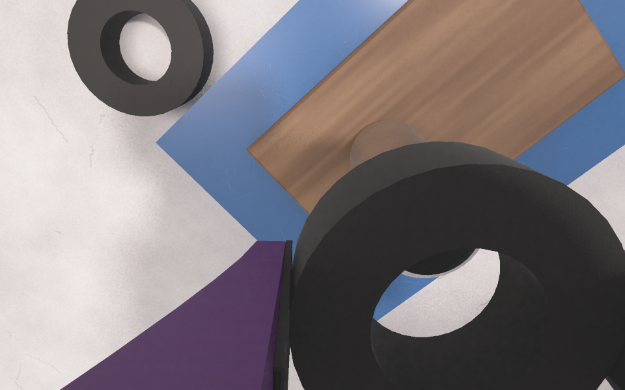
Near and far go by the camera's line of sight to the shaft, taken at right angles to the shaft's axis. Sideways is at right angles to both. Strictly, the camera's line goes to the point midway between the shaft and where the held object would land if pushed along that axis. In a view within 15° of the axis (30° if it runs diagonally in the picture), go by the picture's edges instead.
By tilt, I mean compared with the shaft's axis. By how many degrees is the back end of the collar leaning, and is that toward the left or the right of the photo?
2.7°, toward the right.
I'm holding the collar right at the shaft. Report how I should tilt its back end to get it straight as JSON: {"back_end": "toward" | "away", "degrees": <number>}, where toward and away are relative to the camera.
{"back_end": "away", "degrees": 1.6}
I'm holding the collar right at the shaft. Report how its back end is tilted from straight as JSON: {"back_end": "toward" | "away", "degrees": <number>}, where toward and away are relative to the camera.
{"back_end": "toward", "degrees": 1.6}
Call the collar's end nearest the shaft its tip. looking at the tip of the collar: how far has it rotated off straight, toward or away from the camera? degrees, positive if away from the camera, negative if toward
+1.6°
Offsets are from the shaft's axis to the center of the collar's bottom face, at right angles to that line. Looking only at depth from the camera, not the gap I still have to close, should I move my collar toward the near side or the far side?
Toward the near side.
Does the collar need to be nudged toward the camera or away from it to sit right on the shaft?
Toward it
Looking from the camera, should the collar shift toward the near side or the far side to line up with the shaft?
Near side
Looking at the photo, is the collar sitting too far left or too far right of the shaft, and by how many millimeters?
Too far left, 4.6 mm
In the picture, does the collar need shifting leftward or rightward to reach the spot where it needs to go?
It needs shifting rightward.
